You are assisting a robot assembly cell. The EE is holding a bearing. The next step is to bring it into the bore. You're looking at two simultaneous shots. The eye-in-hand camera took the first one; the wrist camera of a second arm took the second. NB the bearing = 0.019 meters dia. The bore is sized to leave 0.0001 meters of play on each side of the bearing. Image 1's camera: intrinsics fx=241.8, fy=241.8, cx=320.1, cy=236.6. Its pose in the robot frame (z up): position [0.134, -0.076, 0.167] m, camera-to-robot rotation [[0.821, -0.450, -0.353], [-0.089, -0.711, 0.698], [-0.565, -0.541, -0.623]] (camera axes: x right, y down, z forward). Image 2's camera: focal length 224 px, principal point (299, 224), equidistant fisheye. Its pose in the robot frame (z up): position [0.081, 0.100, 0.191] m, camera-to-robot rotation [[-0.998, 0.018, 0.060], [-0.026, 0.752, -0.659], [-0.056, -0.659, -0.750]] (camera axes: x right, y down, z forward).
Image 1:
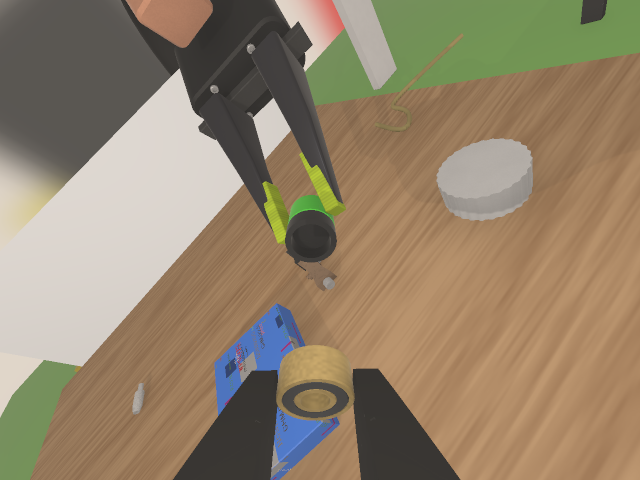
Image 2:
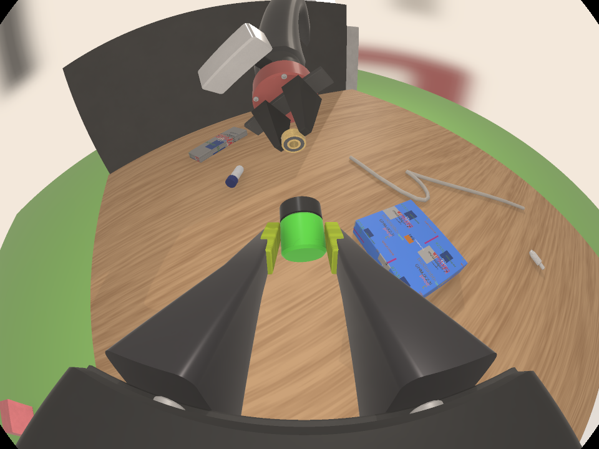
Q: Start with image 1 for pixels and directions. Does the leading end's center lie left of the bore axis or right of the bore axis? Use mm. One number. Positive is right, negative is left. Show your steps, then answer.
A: Leading end at (315, 368), bore at (310, 241)
Gap along the axis ≈ 60.4 mm
Pushed straight in, it lands at (314, 245)
Its miss has a component of 3.9 px right
Scale that way ≈ 2.08 px/mm
Offset = 3.9 / 2.08 = 1.9 mm
Final answer: 1.9
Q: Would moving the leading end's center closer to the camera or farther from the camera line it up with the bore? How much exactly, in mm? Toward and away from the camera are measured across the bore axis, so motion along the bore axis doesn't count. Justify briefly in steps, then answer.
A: Image 1: leading end at (315, 368), bore at (310, 241)
Image 2: leading end at (293, 144), bore at (300, 208)
Let g be the gap along the axis, d the offset away from image 1's camera, and s the offset to the right in image 1
s ≈ 1.9 mm
In image 1 it looks 34.1 mm out along the axis: 0.54 g + 0.84 d - 0.01 s = 34.1
In image 2 it looks 49.8 mm out along the axis: 0.85 g - 0.42 d - 0.32 s = 49.8
Solving: g = 60.2 mm, d = 1.9 mm
Final answer: Closer, 1.9 mm
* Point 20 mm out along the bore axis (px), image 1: (310, 268)
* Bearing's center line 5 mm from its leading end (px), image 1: (315, 387)
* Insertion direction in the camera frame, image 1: [-0.02, -0.52, 0.85]
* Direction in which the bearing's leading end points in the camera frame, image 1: [-0.02, -0.49, 0.87]
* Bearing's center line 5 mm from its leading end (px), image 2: (293, 140)
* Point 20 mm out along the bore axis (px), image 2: (297, 182)
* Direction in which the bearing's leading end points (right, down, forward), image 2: [0.10, 0.89, -0.44]
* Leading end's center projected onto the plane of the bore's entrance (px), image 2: (299, 210)
